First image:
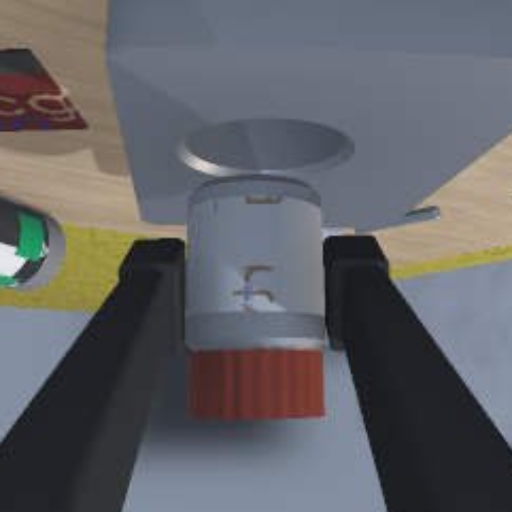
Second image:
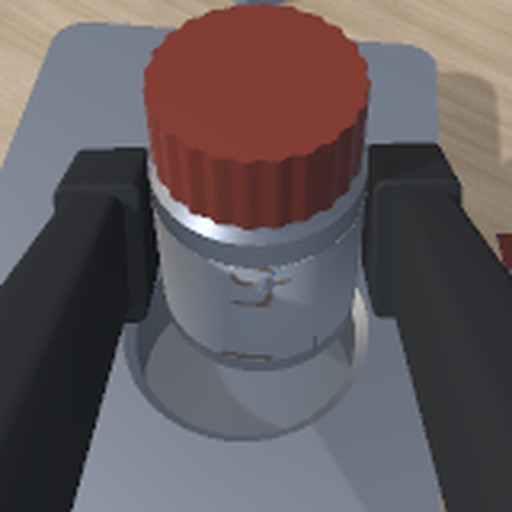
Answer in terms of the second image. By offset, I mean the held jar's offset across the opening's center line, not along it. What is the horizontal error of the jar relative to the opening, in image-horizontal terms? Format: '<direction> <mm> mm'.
right 2.5 mm
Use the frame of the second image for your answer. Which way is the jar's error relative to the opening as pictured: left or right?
Right
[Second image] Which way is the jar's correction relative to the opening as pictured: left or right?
Left
